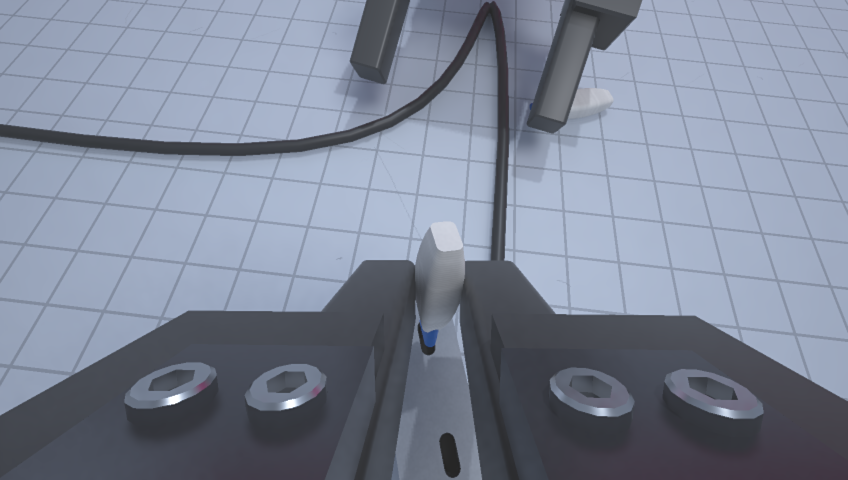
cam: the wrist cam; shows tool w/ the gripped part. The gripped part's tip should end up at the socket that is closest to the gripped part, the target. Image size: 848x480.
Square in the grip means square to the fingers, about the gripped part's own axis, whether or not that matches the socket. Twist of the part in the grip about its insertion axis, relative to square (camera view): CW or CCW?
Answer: CCW

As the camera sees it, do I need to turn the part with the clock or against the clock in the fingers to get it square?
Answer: with

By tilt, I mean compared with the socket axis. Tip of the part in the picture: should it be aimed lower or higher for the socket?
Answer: higher

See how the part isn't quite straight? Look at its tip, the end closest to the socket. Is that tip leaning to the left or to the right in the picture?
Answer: Left
